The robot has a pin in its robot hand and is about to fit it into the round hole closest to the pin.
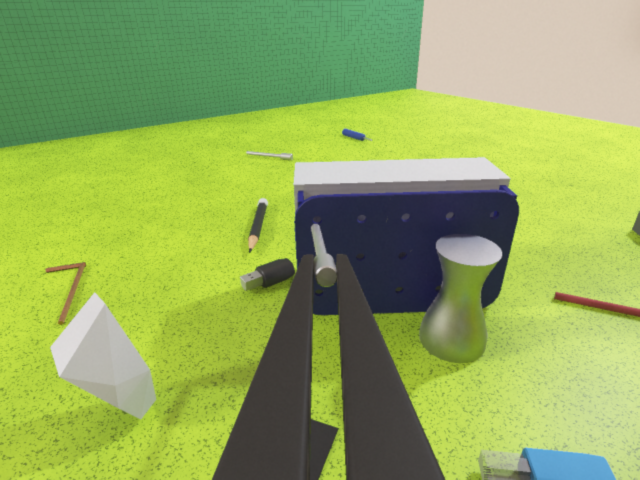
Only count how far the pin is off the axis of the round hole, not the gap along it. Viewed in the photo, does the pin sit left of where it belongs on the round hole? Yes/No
Yes
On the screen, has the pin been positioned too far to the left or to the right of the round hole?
It has been positioned too far to the left.
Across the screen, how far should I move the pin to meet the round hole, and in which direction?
1 mm to the right
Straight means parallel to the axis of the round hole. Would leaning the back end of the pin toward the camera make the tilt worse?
Yes
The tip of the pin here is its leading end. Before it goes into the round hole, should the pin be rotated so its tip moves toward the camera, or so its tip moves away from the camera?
It should be rotated so its tip moves toward the camera.
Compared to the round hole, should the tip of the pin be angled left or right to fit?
Right.
